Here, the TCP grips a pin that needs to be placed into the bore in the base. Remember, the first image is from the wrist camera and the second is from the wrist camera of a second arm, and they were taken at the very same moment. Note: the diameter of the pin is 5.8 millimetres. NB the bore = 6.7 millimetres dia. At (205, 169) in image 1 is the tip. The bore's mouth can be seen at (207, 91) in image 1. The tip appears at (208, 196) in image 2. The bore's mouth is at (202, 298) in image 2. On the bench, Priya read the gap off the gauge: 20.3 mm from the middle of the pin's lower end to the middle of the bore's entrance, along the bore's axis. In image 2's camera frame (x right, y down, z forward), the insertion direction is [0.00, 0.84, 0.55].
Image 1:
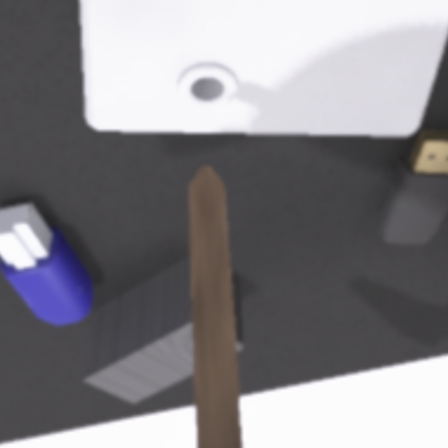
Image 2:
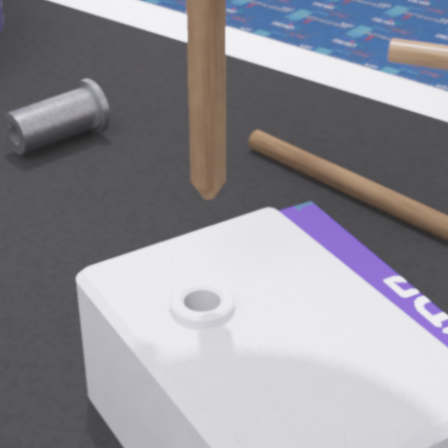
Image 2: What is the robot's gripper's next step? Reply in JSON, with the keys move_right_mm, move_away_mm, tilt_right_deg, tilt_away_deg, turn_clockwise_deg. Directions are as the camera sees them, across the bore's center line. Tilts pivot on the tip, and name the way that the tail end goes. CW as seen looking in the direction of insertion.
{"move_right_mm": -1.3, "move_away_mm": -1.4, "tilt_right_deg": 0, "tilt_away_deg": 3, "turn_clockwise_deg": 0}
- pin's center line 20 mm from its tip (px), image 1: (211, 283)
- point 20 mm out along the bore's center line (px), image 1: (208, 175)
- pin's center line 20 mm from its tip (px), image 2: (207, 89)
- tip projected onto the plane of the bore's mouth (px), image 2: (209, 293)
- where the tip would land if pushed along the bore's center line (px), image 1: (205, 84)
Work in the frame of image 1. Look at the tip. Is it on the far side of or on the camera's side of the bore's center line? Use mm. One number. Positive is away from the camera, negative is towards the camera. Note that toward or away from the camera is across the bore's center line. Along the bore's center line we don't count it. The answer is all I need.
-1.9
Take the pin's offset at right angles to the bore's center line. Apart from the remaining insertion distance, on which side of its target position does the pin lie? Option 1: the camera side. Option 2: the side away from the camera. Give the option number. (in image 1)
1
